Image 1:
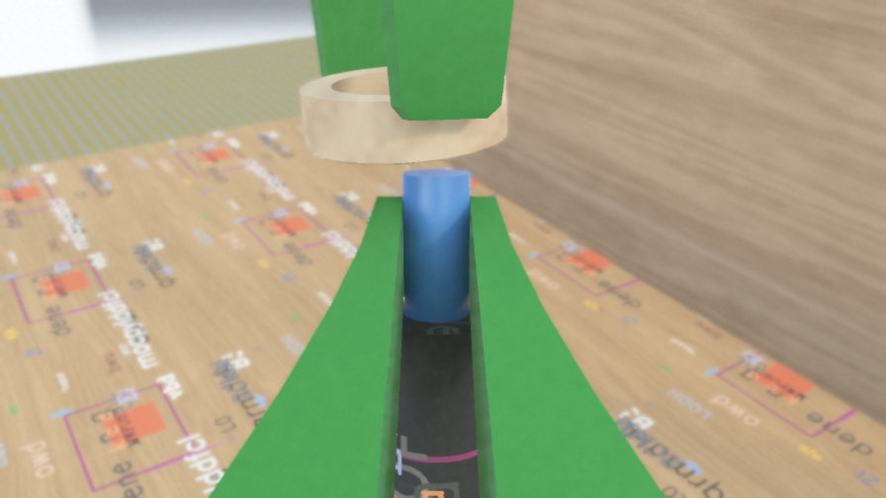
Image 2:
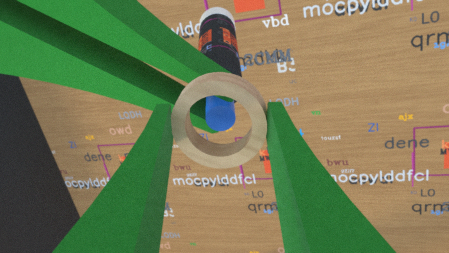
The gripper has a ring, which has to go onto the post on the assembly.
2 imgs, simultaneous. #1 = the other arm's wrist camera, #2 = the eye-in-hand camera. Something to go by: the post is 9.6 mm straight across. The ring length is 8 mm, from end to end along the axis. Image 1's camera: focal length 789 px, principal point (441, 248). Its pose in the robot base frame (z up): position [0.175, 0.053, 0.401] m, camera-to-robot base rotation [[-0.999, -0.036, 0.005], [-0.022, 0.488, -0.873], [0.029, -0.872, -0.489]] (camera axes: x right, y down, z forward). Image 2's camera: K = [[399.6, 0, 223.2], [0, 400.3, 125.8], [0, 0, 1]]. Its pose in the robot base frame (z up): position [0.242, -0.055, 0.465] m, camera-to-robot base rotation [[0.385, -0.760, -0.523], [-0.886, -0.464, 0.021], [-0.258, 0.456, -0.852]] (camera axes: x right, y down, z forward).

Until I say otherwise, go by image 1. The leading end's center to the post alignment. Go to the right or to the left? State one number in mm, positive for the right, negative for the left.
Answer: 4.0

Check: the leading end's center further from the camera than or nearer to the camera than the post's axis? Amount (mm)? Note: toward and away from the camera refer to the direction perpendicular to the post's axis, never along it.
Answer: 1.3 mm nearer

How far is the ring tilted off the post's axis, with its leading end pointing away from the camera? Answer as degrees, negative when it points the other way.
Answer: 9

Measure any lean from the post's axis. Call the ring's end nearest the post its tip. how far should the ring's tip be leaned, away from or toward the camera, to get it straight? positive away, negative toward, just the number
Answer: -9°
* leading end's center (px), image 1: (407, 138)
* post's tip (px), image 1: (436, 172)
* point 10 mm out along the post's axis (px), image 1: (436, 101)
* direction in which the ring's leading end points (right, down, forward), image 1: [0.06, 0.93, 0.37]
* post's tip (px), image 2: (220, 118)
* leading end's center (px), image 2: (221, 115)
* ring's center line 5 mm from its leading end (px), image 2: (219, 122)
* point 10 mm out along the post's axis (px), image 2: (221, 136)
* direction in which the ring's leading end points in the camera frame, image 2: [0.11, -0.44, 0.89]
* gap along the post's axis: 5.0 mm
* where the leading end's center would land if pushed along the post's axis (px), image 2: (220, 107)
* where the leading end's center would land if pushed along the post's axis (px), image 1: (407, 174)

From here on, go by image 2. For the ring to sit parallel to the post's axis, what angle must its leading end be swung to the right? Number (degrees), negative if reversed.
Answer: -7

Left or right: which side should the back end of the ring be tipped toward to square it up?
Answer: Right

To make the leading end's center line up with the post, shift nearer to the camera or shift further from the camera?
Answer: further
